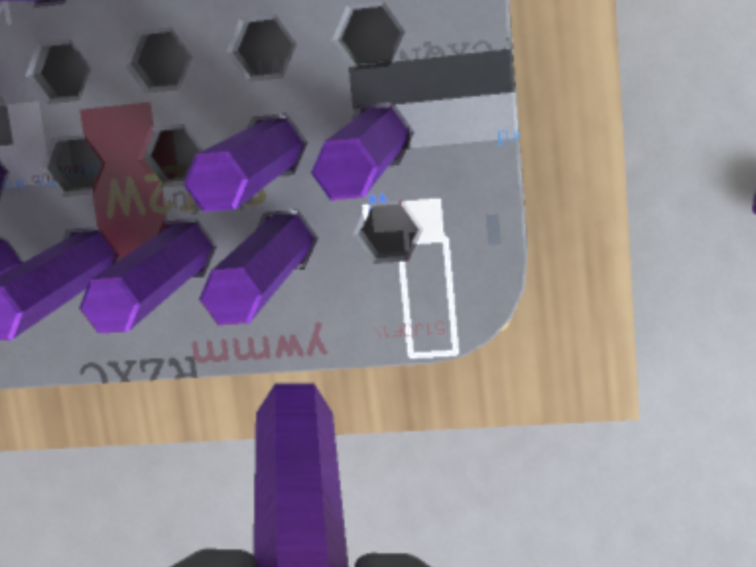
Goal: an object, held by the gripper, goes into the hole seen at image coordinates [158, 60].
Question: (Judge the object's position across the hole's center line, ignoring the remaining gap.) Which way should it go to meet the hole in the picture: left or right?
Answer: Left

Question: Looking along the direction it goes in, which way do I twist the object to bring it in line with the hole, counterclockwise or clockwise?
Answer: Twist it 8° counterclockwise.

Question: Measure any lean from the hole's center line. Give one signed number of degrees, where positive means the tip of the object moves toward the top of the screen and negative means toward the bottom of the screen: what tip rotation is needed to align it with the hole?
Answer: -8

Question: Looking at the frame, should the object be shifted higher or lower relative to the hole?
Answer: Higher

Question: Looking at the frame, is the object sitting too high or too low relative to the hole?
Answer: Too low

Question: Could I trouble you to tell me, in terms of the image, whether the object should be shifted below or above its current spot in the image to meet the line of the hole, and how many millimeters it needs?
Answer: Above, 31 mm

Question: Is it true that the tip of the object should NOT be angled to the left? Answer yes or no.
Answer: yes

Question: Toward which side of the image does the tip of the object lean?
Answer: Left
